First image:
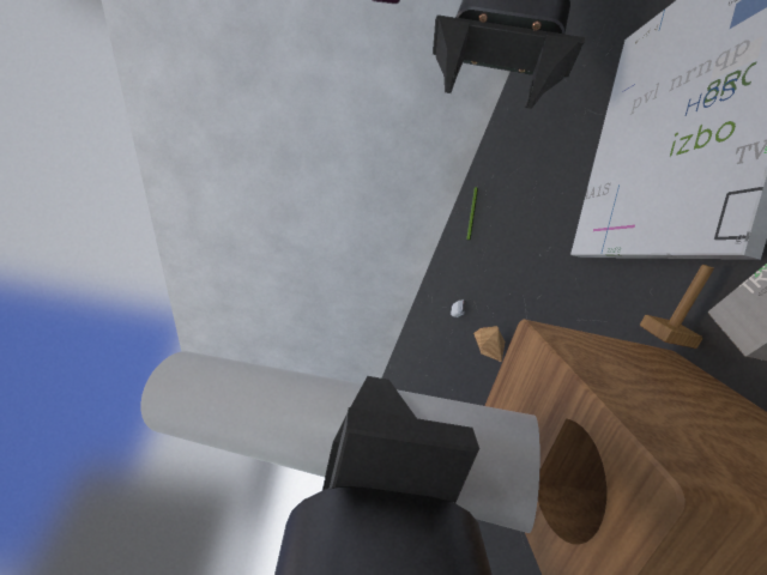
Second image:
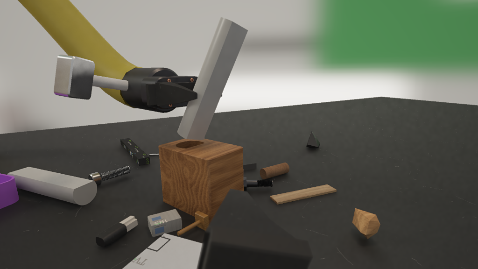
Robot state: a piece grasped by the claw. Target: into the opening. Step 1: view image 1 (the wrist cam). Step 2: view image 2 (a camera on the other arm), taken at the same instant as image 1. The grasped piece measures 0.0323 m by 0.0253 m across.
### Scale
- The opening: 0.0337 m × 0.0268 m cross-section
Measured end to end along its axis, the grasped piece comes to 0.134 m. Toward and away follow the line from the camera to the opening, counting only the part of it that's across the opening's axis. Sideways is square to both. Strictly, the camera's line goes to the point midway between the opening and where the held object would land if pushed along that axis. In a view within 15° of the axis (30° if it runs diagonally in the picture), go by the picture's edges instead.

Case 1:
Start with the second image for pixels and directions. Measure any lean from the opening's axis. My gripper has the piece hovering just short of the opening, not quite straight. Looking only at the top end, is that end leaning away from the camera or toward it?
Toward the camera.
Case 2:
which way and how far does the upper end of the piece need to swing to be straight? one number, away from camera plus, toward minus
+7°
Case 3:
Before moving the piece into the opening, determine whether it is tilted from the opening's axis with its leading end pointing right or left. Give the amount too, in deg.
23 degrees left
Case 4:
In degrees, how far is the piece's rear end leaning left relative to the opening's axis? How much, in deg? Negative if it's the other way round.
-23
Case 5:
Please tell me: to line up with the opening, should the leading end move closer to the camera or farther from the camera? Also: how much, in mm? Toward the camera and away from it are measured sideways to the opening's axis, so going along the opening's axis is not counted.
0.3 mm farther
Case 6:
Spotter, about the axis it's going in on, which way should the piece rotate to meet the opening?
Counterclockwise
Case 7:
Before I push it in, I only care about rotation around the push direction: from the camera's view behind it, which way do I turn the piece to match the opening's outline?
Counterclockwise
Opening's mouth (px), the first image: [564, 476]
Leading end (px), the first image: [530, 470]
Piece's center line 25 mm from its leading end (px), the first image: [447, 451]
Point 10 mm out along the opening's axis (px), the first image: [534, 471]
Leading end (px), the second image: [190, 135]
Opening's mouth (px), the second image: [190, 144]
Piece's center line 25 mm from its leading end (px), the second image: [198, 116]
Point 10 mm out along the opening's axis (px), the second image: [189, 136]
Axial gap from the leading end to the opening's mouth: 10.5 mm
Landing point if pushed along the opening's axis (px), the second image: [191, 144]
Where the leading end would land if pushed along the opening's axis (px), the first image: [562, 475]
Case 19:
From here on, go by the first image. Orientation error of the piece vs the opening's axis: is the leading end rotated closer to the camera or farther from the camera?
Closer
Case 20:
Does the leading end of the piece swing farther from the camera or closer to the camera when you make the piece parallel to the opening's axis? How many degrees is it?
24 degrees farther
